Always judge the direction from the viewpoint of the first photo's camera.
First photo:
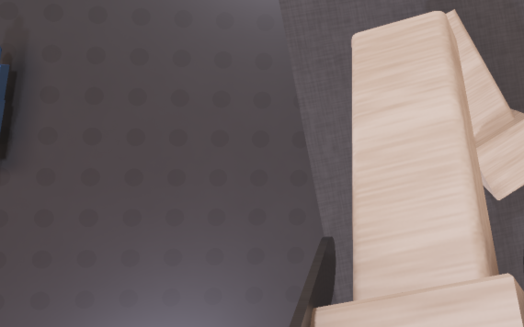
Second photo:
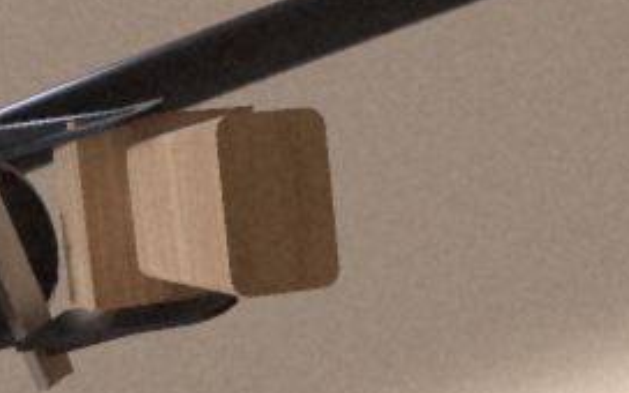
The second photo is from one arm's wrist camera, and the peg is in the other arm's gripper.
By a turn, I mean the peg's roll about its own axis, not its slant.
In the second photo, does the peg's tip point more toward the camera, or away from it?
toward
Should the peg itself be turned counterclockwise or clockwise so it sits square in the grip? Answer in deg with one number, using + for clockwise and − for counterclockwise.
17
